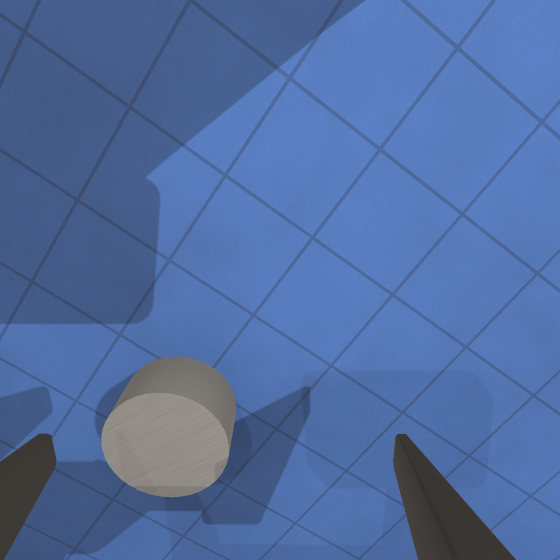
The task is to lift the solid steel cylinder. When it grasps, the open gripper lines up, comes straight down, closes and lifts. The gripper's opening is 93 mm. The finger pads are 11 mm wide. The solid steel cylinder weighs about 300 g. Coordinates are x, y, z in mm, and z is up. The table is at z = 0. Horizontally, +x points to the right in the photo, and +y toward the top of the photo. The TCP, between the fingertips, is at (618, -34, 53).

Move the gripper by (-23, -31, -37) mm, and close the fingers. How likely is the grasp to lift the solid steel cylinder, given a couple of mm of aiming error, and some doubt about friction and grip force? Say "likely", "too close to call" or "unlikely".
likely
